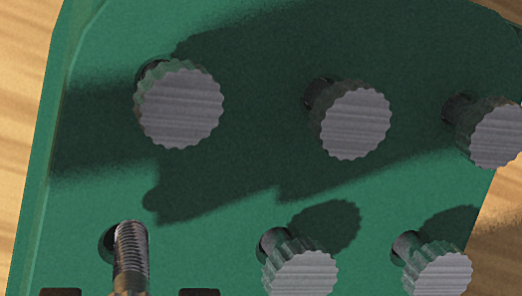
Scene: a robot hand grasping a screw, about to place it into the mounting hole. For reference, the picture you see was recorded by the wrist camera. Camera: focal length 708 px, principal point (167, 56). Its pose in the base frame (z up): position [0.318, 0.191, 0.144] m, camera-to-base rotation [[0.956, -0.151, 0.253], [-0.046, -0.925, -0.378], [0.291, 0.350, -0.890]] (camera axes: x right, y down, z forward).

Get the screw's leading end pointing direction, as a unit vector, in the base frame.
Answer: [0.26, -0.03, -0.97]
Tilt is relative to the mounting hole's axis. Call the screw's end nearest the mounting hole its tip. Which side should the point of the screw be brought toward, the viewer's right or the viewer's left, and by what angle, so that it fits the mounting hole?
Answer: The viewer's left, 13.8°
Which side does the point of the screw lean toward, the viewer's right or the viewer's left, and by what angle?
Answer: The viewer's right, 13.8°
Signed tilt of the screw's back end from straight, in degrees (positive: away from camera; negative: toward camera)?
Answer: -5.7°
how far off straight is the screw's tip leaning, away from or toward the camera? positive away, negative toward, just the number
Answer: +5.7°
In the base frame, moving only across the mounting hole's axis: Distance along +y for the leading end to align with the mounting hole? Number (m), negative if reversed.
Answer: -0.006
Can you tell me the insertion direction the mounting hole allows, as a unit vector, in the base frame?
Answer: [0.00, 0.00, -1.00]
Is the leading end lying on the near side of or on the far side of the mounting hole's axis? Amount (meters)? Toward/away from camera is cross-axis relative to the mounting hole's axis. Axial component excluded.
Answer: 0.006 m to the near side
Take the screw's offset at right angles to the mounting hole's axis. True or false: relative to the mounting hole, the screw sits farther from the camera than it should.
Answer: False
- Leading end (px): (131, 232)
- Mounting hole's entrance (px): (124, 243)
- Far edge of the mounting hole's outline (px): (130, 257)
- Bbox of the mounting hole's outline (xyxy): [104, 226, 143, 259]
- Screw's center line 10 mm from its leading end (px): (130, 275)
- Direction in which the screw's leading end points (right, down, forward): [-0.04, -0.35, 0.94]
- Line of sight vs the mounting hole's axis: 38.0 degrees
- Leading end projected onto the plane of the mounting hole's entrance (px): (122, 210)
